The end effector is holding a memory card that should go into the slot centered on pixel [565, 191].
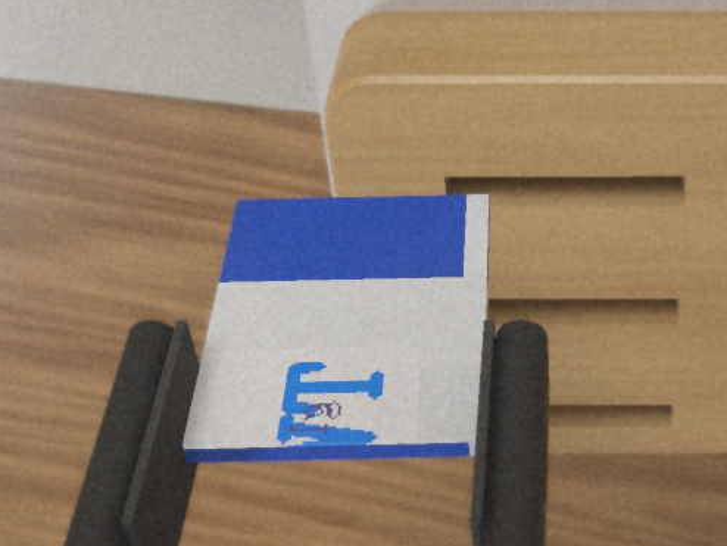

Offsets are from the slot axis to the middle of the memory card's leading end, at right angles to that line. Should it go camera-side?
No.
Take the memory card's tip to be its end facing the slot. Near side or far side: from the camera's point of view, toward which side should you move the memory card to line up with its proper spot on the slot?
Far side
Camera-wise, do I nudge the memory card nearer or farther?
farther
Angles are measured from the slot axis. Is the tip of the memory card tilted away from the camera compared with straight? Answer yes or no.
no
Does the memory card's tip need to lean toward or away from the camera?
It needs to lean away from the camera.
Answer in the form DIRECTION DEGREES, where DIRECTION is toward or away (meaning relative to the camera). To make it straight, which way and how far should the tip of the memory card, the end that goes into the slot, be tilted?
away 2
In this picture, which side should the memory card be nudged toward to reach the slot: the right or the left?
It should be nudged toward the right.
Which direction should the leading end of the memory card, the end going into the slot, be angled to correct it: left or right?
right
